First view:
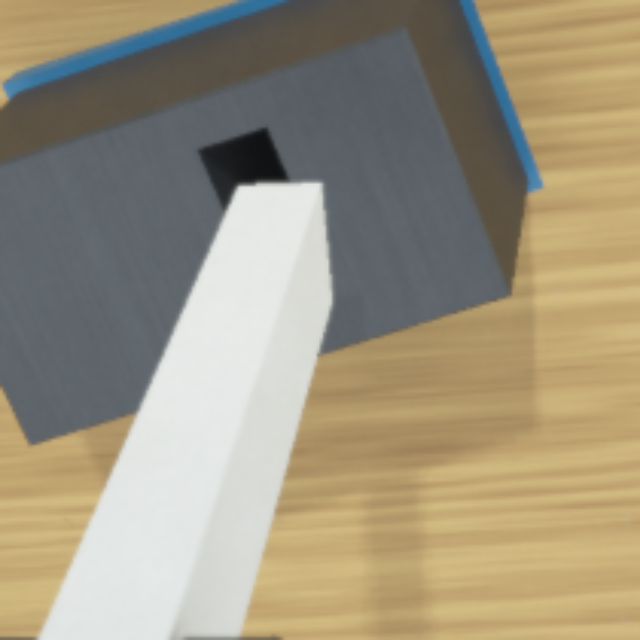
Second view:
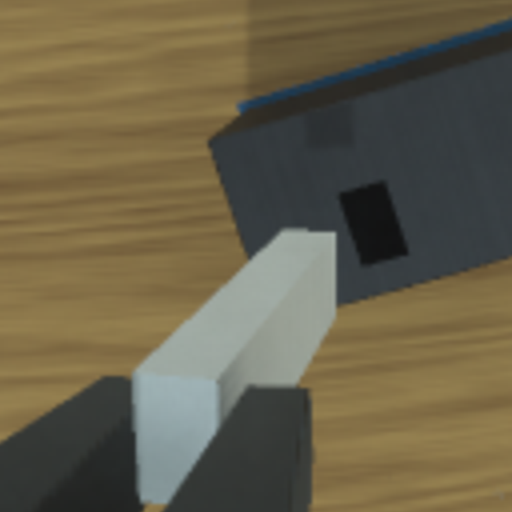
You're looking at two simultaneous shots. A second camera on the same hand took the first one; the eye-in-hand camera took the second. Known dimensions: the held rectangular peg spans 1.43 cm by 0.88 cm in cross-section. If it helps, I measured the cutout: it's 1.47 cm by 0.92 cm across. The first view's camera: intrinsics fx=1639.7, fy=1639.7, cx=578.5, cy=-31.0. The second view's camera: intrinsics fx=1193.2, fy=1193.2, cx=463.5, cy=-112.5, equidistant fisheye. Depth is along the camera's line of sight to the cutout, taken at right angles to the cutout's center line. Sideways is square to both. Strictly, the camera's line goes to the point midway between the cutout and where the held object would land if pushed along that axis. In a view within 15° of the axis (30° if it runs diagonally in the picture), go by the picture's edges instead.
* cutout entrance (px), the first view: [254, 191]
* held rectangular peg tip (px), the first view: [286, 244]
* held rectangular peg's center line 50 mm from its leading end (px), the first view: [180, 544]
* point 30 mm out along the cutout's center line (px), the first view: [191, 301]
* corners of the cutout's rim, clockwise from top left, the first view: [196, 149], [266, 126], [311, 233], [242, 255]
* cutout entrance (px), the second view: [373, 224]
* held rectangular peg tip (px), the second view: [309, 273]
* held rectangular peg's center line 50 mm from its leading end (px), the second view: [243, 358]
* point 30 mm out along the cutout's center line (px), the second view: [357, 270]
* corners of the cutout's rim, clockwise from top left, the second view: [337, 193], [385, 179], [409, 254], [362, 267]
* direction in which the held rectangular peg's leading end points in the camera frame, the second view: [0.04, 0.10, 0.99]
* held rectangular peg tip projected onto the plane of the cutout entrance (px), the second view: [326, 238]
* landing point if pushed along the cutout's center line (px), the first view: [323, 167]
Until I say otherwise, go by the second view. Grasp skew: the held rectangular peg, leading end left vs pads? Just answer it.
no
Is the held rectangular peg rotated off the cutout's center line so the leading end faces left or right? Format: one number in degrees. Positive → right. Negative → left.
3
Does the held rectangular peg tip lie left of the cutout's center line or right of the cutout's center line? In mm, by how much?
left, 7 mm
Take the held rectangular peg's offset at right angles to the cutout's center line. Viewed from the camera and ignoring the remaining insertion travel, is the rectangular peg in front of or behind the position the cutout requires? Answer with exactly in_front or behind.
behind
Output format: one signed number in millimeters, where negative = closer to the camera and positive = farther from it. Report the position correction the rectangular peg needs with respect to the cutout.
-6
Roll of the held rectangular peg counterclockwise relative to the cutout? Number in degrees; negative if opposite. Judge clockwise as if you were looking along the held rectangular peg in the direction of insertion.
-17
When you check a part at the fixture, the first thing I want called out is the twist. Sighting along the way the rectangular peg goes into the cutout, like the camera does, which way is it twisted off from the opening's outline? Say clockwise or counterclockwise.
clockwise
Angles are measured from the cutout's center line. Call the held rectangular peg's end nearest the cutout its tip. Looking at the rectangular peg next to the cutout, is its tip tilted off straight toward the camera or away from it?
Its tip is tilted off away from the camera.
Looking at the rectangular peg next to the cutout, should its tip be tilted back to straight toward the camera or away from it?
Its tip should be tilted back toward the camera.
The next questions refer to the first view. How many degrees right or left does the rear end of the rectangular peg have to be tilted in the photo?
3° left.
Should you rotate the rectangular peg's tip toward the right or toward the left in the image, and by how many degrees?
Toward the right, 3°
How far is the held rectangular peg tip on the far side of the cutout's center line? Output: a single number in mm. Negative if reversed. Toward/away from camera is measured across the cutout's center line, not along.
-7
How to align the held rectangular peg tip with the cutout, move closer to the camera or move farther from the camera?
farther
